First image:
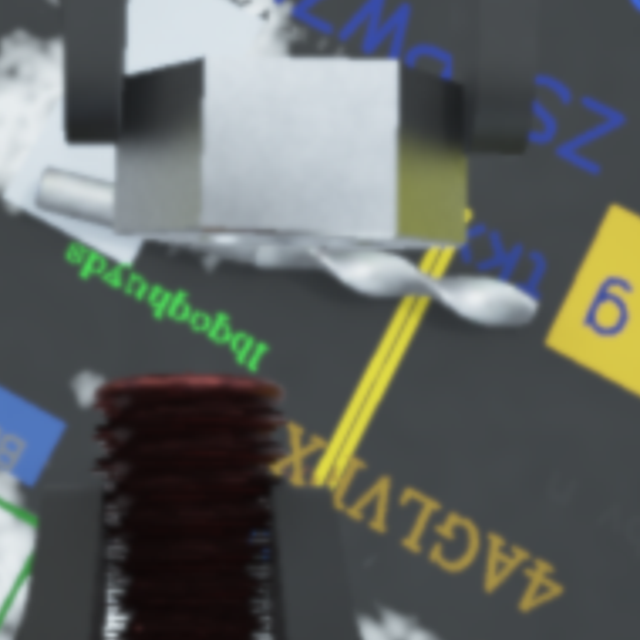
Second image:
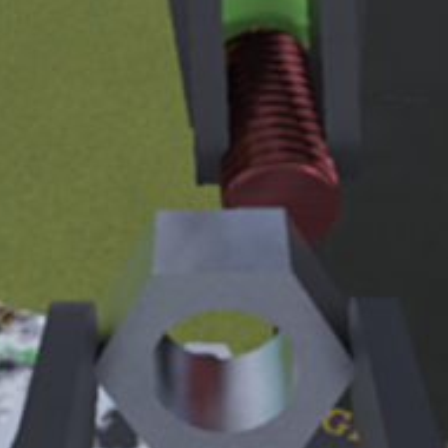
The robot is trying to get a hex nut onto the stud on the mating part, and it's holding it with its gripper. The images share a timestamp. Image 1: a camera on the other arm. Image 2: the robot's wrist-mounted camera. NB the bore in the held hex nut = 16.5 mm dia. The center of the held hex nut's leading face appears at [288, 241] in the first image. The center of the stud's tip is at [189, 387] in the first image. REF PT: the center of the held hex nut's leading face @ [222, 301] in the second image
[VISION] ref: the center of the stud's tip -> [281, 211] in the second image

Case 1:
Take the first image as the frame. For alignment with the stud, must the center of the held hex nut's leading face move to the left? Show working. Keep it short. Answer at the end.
Leading end at [288, 241], stud at [189, 387]
Gap along the axis ≈ 12.7 mm
Pushed straight on, it lands at [291, 392]
Its miss has a component of 102.9 px to the right
Scale that way ≈ 12.39 px/mm
Offset = 102.9 / 12.39 = 8.3 mm
=> Yes
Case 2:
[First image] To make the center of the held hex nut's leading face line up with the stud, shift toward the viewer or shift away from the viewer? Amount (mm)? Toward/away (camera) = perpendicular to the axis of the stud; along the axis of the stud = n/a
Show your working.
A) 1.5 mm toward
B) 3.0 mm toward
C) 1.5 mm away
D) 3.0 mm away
The first image: leading end at [288, 241], stud at [189, 387]
The second image: leading end at [222, 301], stud at [281, 211]
Let g be the gap along the axis, d the offset away from the first image's camera, and s the offset to the right in the first image
s ≈ 8.3 mm
In the first image it looks 12.1 mm out along the axis: 0.99 g - 0.15 d = 12.1
In the second image it looks 9.7 mm out along the axis: 0.66 g + 0.74 d - 0.11 s = 9.7
Solving: g = 12.7 mm, d = 3.0 mm
=> B
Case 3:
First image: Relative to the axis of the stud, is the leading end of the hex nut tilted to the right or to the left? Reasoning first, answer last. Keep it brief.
Leading end at [288, 241]
10 mm back along its center line: [290, 122]
If it were straight, that would be at [285, 127]
The difference has a component of 5.0 px to the right
At about 11.78 px/mm, that's 5.0 / 11.78 = 0.4 mm
Its tail end leans asin(0.4 / 10) = 2° that way, so its leading end points to the left
=> Left
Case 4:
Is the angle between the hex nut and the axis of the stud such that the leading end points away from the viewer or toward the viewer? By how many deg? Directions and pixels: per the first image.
11° away
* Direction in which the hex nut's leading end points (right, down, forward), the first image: [-0.03, 0.99, -0.12]
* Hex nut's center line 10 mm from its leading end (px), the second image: [223, 352]
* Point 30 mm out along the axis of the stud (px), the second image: [308, 397]
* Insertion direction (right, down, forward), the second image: [-0.01, -0.53, 0.85]
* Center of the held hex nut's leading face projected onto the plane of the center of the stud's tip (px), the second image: [217, 230]
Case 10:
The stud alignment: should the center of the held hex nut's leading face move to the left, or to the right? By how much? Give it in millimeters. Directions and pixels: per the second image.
8.6 mm right
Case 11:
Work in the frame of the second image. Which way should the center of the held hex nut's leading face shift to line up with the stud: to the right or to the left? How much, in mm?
8.6 mm right
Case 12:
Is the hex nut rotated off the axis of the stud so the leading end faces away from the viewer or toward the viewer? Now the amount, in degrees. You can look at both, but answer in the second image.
11° away
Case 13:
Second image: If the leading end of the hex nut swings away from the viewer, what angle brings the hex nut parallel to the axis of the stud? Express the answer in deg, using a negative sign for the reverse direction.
-11
